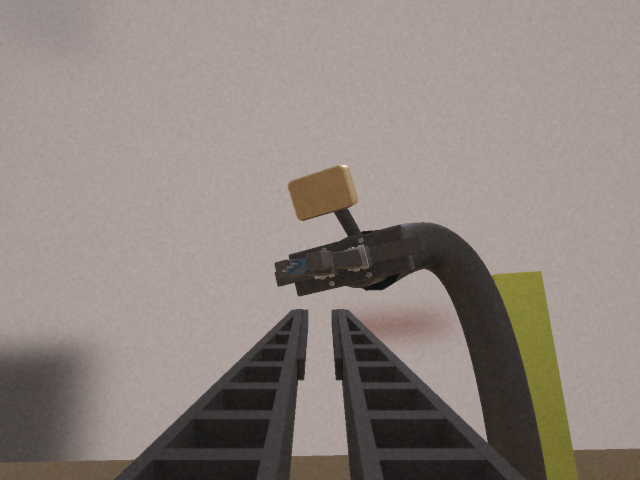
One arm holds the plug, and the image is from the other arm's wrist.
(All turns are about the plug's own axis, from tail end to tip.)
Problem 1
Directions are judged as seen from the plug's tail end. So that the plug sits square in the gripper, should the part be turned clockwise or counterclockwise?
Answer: Counterclockwise
